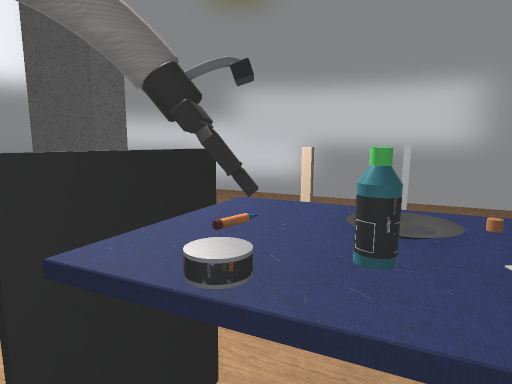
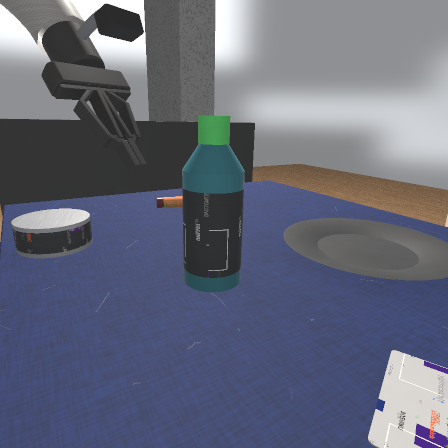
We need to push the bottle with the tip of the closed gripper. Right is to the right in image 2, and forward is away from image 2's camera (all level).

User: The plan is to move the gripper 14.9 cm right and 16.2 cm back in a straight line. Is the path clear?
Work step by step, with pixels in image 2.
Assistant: Path of the gripper's tip: (137, 168) to (261, 200)
Height above the table: 8.8 cm to 8.8 cm
After 14.1 cm, a finger hits the bottle at (203, 181).
Answer: No.
